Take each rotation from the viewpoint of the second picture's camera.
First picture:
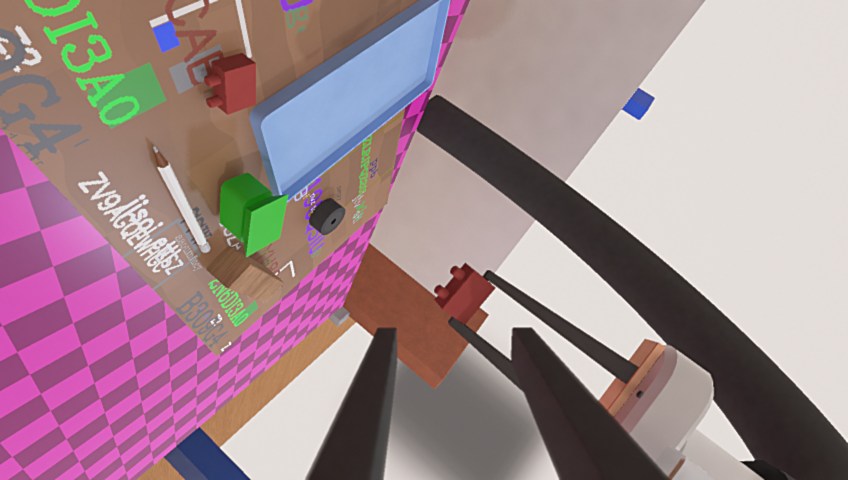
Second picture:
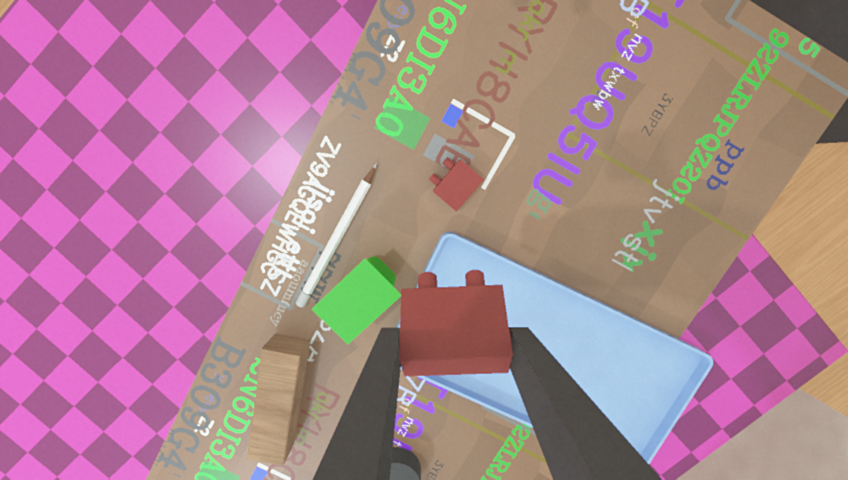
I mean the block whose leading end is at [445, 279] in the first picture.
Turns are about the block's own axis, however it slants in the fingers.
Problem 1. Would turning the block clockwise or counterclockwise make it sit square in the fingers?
clockwise
